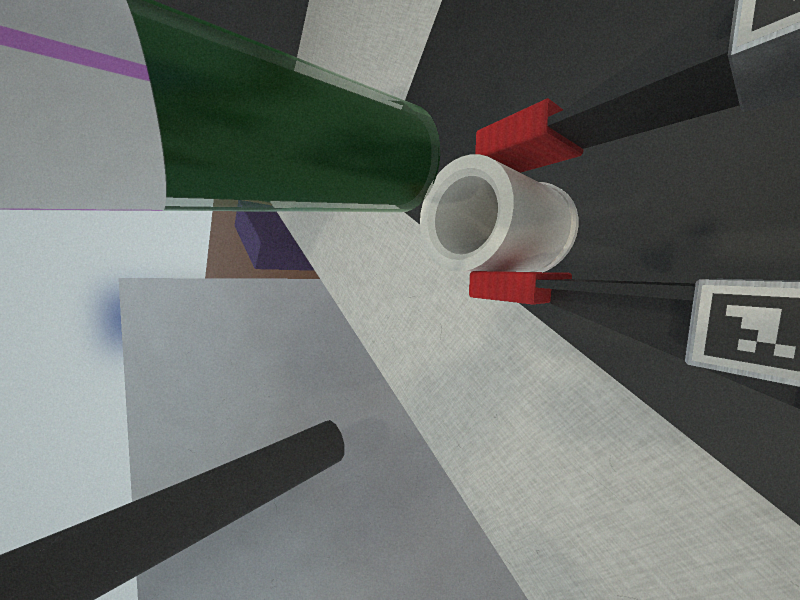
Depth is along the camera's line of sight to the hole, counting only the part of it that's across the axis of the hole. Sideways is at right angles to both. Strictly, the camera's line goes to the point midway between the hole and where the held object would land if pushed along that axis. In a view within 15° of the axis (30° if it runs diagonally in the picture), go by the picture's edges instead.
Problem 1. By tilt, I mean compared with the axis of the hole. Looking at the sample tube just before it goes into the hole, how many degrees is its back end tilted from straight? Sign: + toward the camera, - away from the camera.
+7°
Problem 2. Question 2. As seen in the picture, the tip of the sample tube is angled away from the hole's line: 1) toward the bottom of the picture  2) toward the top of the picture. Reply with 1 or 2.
2
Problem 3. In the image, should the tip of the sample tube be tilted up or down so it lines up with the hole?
down
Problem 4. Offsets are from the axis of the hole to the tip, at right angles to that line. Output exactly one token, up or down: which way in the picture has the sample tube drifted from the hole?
up
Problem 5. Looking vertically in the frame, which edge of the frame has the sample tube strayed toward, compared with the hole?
The top edge
